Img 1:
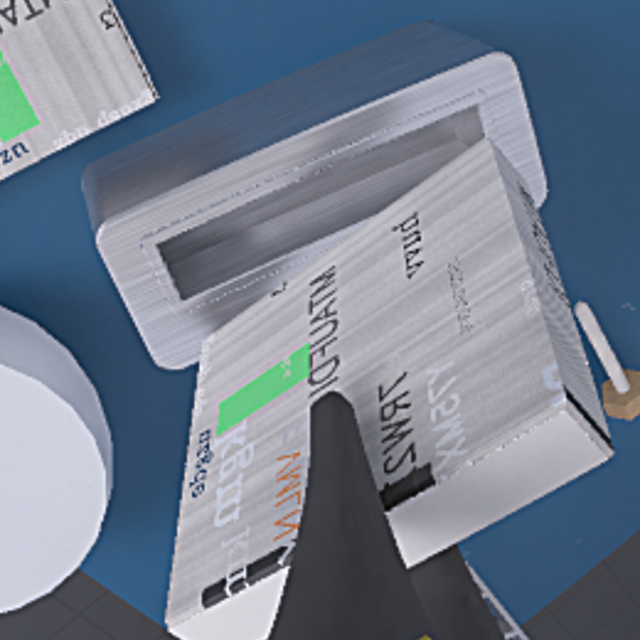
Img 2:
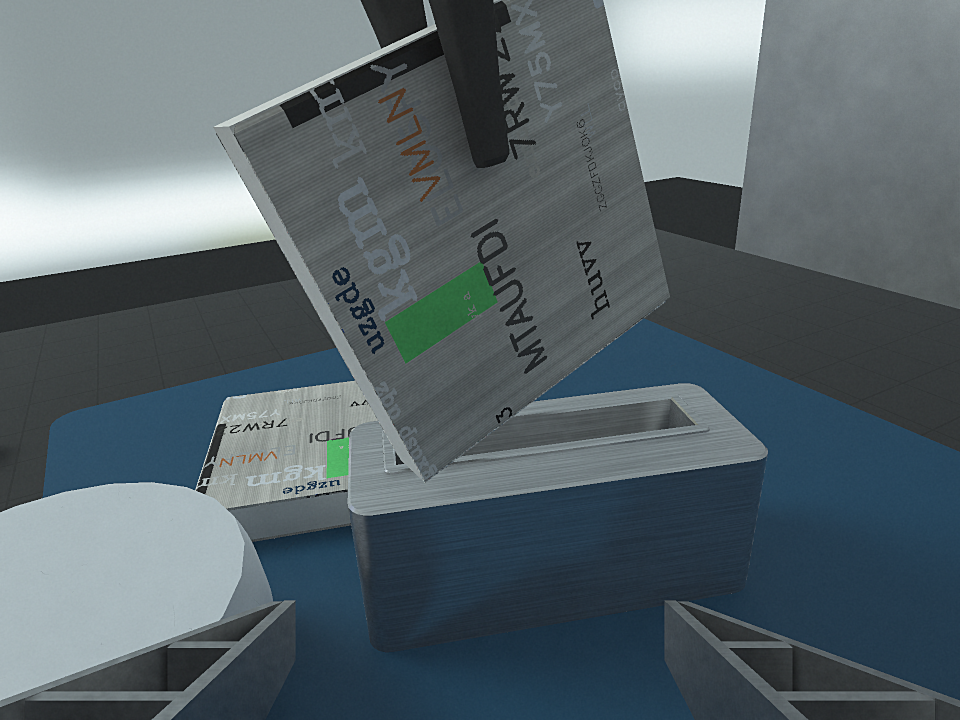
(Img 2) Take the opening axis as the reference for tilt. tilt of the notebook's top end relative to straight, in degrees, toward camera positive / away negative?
+9°

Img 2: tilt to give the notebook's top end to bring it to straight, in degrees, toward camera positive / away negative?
-9°

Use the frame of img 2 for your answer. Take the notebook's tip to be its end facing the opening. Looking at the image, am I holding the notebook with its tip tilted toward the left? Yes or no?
No

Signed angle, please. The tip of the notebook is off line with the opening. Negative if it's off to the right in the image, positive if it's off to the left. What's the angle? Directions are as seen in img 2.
-17°

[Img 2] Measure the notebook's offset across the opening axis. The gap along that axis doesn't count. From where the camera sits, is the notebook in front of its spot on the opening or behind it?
in front

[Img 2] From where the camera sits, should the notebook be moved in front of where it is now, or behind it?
behind

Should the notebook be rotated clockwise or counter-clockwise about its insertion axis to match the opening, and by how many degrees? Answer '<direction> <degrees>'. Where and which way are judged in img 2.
clockwise 23
